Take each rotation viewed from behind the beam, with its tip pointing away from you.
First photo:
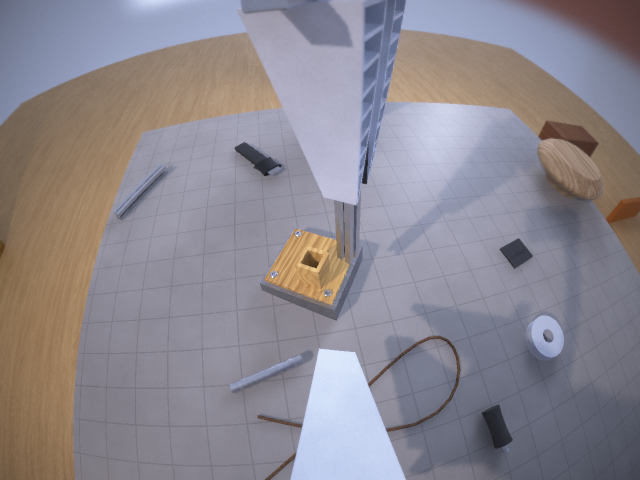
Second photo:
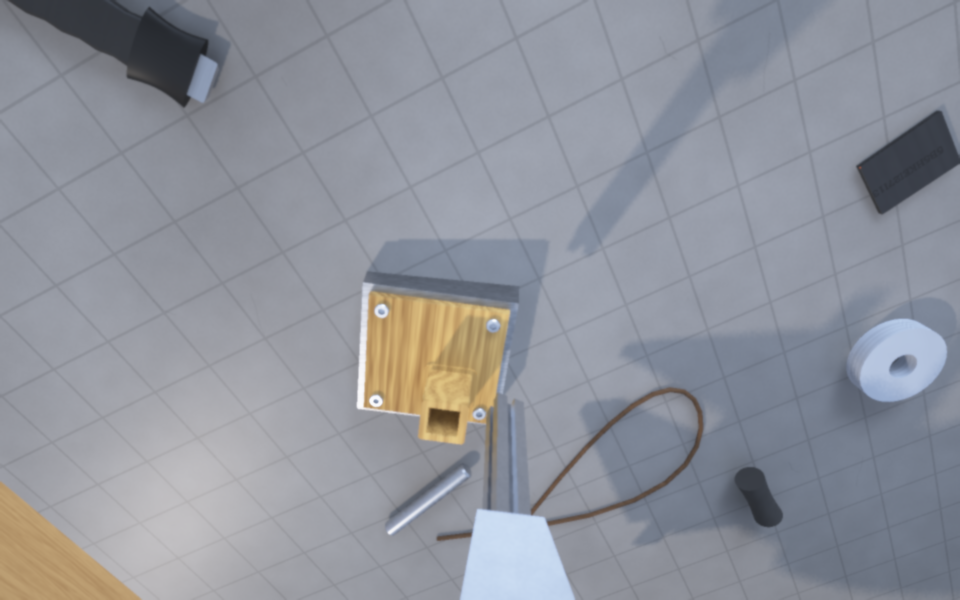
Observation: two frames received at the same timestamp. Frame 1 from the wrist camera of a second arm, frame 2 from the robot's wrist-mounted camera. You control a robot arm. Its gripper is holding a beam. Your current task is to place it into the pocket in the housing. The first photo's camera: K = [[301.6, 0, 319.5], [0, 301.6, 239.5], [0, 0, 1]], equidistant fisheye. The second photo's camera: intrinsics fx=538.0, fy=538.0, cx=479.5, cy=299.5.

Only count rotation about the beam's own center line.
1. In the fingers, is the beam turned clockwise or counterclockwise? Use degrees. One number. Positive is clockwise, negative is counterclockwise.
+16
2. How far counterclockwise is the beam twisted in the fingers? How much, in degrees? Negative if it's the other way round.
-16
